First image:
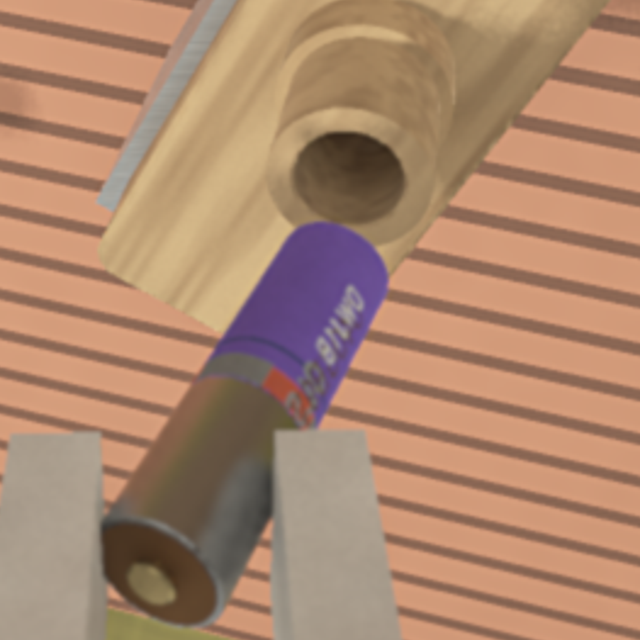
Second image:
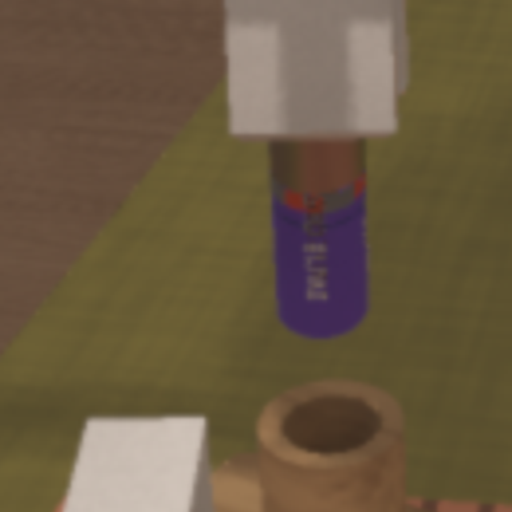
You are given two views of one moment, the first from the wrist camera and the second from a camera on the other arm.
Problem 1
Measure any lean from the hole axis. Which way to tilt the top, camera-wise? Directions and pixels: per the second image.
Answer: Away from the camera.
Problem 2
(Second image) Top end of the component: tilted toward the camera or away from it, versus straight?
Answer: Toward
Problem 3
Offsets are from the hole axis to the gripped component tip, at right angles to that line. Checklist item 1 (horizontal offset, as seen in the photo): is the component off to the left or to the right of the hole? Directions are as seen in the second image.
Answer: Left
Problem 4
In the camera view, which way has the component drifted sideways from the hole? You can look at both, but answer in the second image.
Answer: To the left
